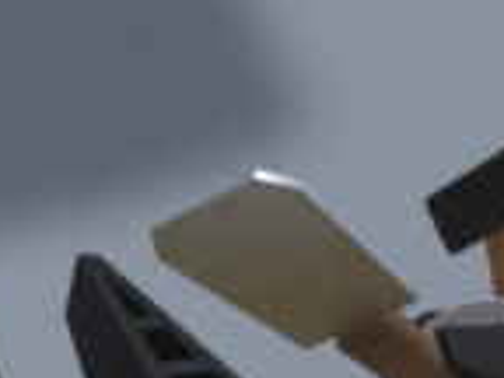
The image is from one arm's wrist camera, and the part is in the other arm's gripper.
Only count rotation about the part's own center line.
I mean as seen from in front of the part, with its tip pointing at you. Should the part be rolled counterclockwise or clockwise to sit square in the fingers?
Counterclockwise

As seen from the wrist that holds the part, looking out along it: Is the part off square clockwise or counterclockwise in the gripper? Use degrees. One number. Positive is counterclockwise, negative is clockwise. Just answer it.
4

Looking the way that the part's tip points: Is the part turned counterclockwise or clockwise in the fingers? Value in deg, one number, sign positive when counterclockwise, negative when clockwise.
4
